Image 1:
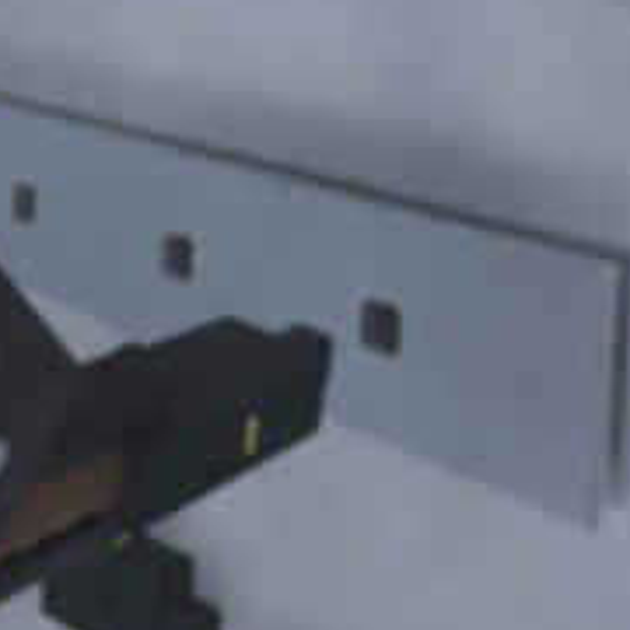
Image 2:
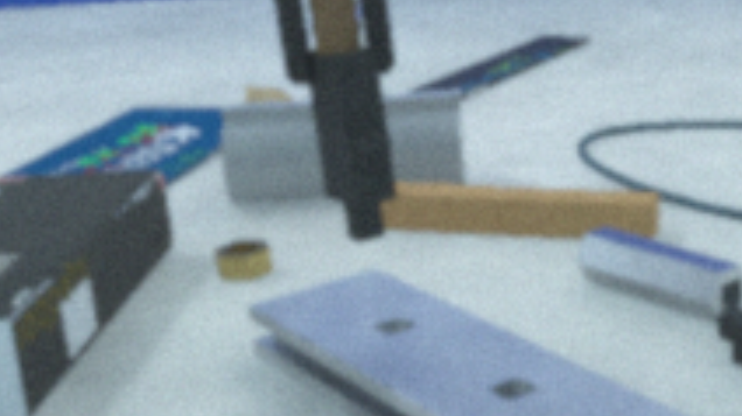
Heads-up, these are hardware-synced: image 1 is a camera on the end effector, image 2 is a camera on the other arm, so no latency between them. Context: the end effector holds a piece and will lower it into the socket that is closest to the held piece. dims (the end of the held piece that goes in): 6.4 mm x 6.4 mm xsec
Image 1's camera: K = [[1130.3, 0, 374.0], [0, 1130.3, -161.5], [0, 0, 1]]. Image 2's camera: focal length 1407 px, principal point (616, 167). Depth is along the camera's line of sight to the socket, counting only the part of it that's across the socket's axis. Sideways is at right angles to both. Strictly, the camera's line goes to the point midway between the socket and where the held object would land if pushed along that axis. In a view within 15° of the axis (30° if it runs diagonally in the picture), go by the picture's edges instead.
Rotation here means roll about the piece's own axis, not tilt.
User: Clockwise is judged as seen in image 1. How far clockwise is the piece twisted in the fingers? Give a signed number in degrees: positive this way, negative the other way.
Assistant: -23
